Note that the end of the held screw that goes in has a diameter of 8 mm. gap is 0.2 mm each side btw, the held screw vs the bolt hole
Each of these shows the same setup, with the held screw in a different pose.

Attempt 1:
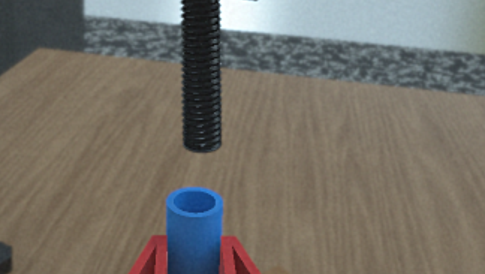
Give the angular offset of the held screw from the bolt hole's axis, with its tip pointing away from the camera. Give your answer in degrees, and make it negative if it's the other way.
-2
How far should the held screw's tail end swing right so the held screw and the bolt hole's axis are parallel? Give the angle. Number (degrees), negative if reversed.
2
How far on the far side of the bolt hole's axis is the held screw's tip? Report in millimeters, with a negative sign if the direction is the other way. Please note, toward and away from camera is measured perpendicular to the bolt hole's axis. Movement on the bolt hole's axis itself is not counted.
1.9
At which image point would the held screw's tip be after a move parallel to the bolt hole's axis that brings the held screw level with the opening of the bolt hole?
(200, 196)

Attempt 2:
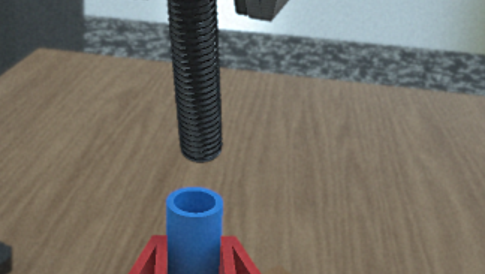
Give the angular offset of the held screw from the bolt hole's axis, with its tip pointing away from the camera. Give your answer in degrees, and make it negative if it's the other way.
20
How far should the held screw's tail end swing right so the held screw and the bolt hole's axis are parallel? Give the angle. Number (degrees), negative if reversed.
4
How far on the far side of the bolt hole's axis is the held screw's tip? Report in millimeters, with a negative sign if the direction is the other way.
-6.2
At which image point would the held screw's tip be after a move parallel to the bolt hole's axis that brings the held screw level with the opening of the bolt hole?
(199, 219)

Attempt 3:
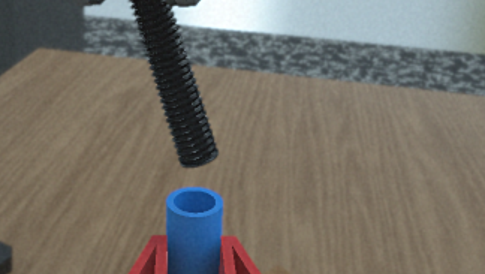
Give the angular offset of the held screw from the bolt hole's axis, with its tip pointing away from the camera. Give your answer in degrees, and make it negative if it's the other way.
-6
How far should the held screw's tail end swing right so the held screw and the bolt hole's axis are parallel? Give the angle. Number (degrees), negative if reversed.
18
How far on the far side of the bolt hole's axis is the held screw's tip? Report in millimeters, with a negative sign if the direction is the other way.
-3.0
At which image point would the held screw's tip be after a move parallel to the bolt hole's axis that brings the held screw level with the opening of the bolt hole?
(198, 209)

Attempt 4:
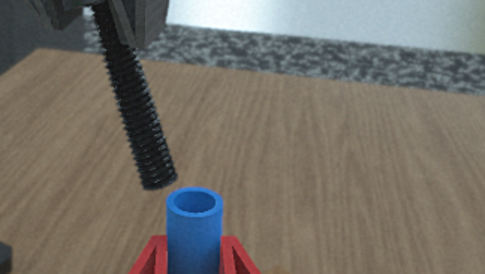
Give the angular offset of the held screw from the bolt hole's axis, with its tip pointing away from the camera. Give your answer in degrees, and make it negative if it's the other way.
-11
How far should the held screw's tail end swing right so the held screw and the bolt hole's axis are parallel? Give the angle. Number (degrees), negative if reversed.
18
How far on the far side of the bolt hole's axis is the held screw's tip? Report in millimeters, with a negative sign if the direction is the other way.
4.3
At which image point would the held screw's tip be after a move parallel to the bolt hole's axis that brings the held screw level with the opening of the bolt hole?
(160, 189)

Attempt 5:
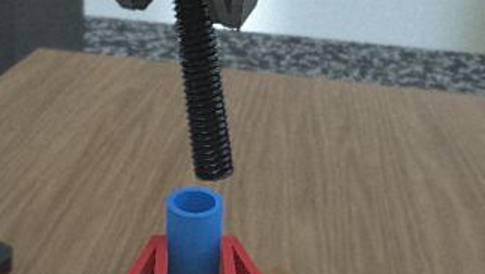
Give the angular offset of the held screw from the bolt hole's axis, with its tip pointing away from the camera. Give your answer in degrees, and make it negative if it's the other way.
-7
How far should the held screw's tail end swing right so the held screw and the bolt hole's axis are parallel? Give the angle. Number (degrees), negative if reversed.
9
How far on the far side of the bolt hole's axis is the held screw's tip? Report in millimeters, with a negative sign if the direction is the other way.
-1.4
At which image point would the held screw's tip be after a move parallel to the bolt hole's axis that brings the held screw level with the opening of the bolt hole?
(213, 205)

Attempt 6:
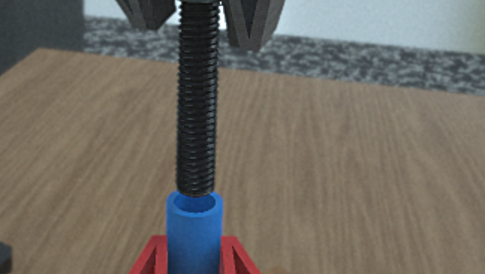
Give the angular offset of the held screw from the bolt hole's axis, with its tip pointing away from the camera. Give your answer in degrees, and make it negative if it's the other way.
0
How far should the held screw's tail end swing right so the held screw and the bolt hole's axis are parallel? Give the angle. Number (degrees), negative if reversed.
0
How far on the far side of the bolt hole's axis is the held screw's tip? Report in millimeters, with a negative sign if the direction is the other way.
0.0
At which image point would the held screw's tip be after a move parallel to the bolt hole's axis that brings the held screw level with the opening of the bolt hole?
(194, 201)

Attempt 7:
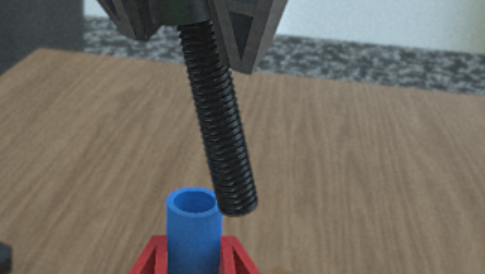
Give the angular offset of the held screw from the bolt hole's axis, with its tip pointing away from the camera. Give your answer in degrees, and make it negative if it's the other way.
2
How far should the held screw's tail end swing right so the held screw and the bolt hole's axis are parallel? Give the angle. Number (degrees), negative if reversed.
13
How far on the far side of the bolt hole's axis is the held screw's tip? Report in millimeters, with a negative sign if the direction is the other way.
-4.7
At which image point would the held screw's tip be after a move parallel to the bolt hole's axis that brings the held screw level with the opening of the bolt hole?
(238, 216)

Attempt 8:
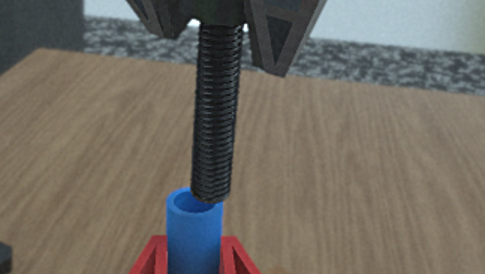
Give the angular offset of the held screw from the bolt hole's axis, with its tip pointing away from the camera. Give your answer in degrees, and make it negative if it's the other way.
10
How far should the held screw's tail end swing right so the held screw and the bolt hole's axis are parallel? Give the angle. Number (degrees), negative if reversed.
-1
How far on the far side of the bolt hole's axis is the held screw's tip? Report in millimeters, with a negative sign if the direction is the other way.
-1.7
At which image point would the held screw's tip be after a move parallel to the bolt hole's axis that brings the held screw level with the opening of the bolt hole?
(209, 206)
